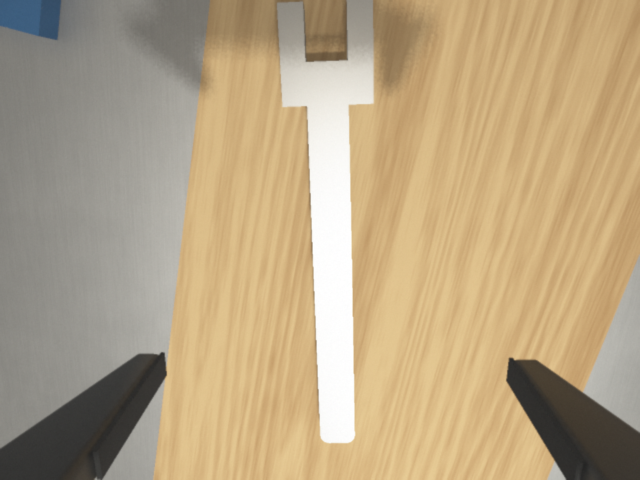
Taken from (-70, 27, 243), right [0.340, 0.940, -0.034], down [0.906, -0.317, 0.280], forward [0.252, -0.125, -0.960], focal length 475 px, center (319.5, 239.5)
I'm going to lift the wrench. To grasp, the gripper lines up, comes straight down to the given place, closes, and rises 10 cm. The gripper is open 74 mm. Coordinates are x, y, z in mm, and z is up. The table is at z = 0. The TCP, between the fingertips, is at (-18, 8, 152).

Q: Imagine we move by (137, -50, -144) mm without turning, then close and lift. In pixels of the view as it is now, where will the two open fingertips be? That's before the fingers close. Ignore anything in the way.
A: (270, 452) and (395, 454)

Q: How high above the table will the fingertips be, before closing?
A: 8 mm

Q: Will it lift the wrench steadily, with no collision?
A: No

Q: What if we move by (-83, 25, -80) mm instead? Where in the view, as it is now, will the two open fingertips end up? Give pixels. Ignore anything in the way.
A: (211, 2) and (437, 0)

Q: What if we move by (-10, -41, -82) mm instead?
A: (132, 262) and (321, 263)
